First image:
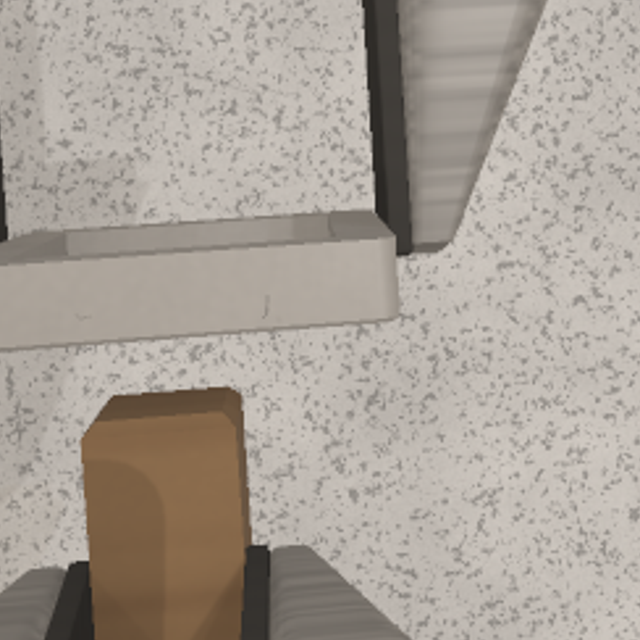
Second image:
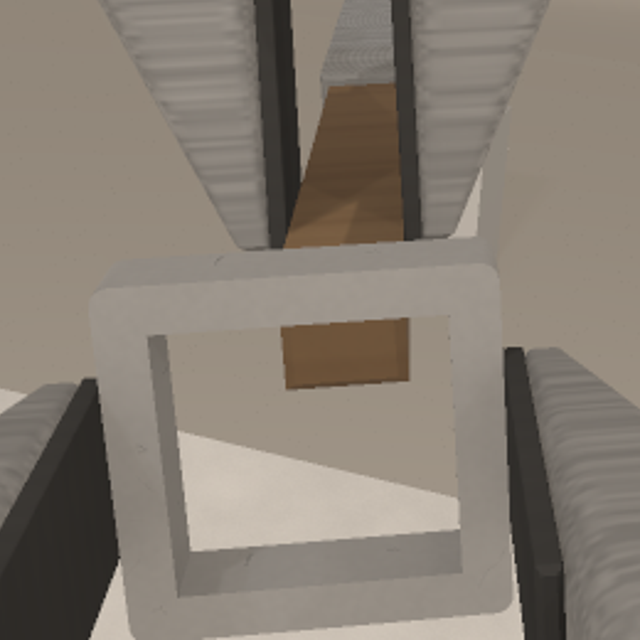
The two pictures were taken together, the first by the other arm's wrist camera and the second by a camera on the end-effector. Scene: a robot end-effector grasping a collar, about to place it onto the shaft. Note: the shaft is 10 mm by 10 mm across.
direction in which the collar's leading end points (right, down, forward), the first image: [0.06, 1.00, 0.04]
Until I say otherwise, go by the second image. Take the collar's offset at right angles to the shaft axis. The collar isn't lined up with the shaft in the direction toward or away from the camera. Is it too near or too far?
Too far
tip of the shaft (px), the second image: (343, 334)
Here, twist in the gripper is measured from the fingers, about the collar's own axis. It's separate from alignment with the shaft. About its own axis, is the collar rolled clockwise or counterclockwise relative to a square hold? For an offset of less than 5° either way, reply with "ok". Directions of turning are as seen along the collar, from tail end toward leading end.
ok
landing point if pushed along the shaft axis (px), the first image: (197, 389)
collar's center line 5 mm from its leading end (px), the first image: (187, 238)
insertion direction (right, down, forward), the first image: [0.06, 1.00, 0.04]
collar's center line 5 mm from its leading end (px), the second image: (310, 456)
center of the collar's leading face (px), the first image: (191, 307)
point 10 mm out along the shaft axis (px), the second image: (334, 398)
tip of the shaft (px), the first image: (165, 403)
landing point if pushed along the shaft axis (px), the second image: (322, 381)
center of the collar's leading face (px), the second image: (316, 420)
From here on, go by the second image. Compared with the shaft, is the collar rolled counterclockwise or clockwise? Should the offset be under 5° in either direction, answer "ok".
ok
